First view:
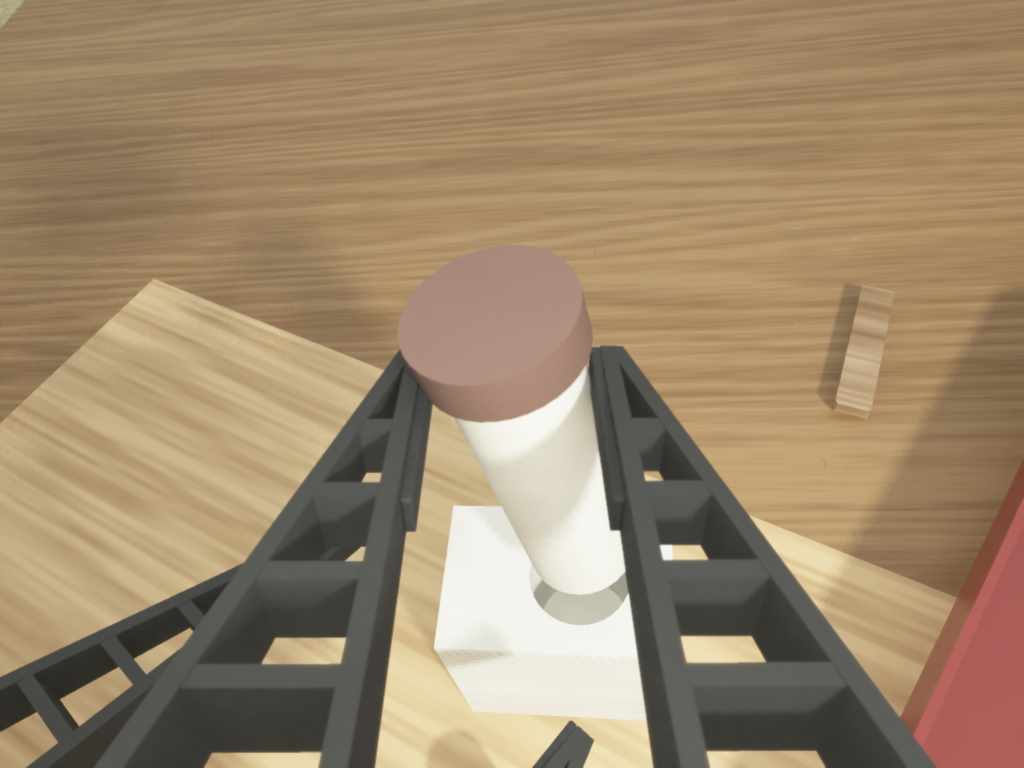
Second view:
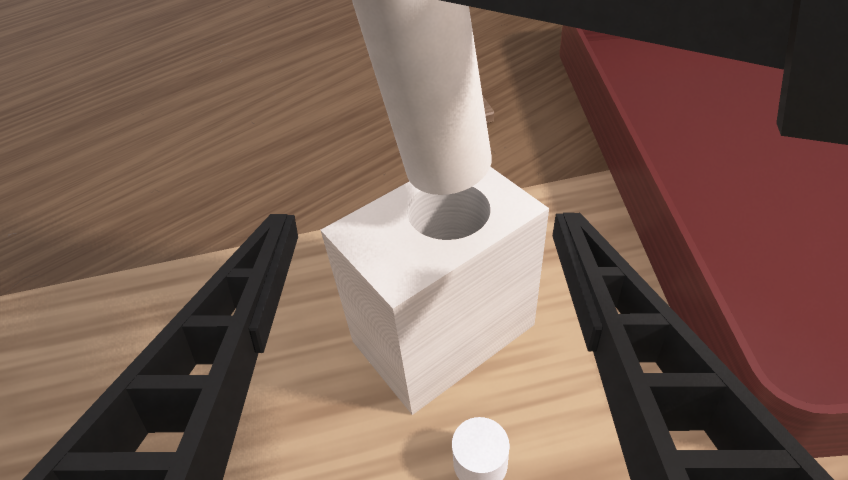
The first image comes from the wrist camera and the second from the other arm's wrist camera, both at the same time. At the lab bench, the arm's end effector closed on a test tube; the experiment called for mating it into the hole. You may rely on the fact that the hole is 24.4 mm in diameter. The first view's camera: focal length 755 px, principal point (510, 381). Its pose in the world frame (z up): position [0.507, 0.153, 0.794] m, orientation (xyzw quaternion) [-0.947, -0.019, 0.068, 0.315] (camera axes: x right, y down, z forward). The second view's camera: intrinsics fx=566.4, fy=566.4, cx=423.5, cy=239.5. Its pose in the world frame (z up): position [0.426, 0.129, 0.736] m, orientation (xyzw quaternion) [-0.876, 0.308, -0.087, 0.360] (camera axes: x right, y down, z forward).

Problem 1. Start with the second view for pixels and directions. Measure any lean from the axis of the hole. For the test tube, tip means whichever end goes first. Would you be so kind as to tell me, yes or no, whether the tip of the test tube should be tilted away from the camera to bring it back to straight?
No
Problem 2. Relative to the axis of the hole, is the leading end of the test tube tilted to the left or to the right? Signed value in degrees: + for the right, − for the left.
8
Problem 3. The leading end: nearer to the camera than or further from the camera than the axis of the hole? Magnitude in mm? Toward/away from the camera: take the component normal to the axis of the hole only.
1 mm further
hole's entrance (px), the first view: (579, 574)
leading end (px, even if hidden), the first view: (582, 545)
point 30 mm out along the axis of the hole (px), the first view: (573, 518)
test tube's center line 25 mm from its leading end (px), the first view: (559, 488)
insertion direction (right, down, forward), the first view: [0.12, 0.60, 0.79]
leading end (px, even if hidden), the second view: (448, 165)
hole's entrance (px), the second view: (448, 209)
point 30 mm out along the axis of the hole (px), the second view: (444, 124)
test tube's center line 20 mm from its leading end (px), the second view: (435, 107)
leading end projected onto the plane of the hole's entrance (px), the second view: (450, 206)
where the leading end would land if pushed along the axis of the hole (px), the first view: (584, 573)
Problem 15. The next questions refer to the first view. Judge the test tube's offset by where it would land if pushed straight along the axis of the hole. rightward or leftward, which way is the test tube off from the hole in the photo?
rightward
